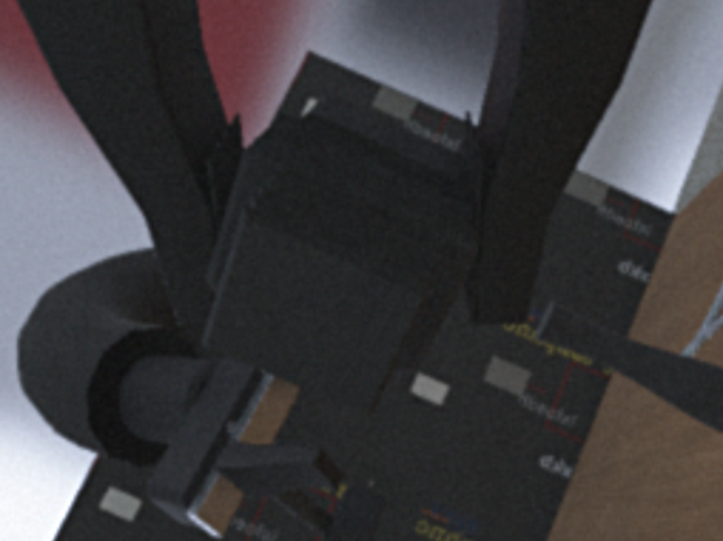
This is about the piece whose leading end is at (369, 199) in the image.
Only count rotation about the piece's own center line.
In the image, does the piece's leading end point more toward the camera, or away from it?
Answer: away

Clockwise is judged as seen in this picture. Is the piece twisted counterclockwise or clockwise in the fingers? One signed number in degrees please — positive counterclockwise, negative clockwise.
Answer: -23

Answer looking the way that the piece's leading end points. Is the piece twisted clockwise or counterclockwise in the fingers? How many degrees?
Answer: clockwise, 23°

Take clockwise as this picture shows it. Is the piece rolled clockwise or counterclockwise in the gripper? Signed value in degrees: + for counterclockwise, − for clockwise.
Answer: -23
